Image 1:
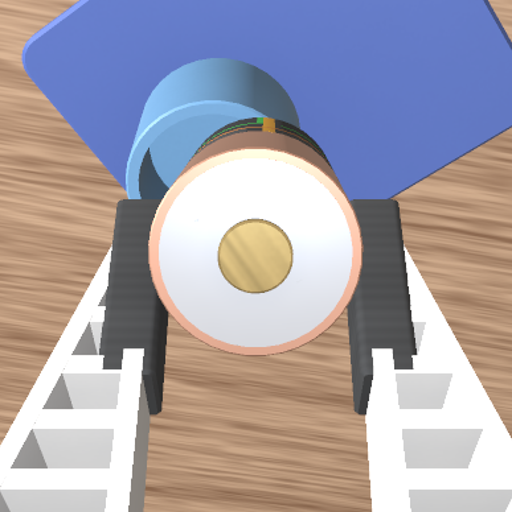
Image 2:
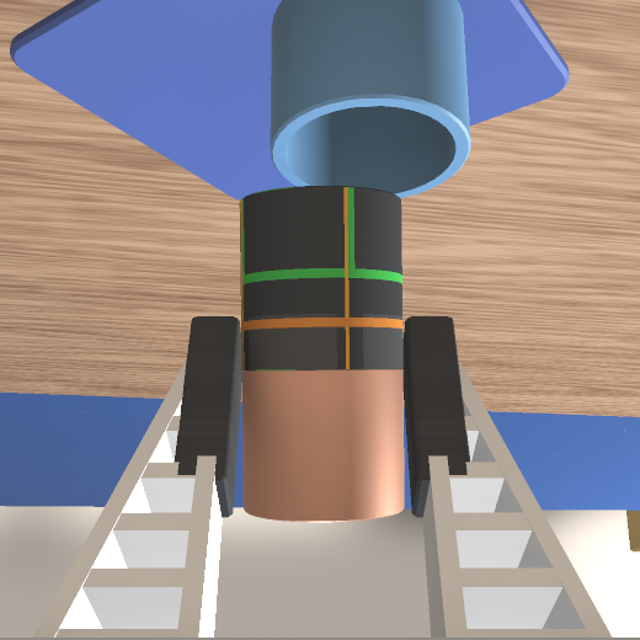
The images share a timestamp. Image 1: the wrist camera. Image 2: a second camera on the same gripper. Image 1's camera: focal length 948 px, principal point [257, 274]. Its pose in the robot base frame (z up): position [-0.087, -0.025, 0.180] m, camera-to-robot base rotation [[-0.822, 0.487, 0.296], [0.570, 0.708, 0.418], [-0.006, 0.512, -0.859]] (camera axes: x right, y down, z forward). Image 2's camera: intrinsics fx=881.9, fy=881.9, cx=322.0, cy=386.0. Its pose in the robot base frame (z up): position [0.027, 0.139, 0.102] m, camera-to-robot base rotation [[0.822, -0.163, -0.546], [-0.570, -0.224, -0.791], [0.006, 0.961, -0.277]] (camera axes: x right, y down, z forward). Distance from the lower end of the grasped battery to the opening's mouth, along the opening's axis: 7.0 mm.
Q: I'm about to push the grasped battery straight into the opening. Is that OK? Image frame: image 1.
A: Not yet. Tilt the grasped battery's rear end 17° further from the camera, pivoting on its tip. Move the grasped battery 8 mm to the left and 3 mm further from the camera. Then guide it straight in.
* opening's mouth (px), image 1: [215, 186]
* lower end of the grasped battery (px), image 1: [259, 193]
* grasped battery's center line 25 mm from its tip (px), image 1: [258, 218]
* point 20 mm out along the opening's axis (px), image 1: [209, 239]
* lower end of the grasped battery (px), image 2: [320, 200]
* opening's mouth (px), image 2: [370, 155]
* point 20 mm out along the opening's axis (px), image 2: [372, 270]
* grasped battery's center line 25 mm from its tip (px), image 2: [322, 355]
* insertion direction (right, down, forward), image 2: [-0.01, -0.96, 0.28]
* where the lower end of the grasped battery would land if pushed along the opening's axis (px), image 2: [320, 162]
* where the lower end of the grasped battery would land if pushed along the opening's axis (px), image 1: [259, 176]
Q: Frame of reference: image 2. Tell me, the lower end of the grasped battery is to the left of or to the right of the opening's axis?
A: left
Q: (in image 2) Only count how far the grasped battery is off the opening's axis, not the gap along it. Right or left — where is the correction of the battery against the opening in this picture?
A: Right
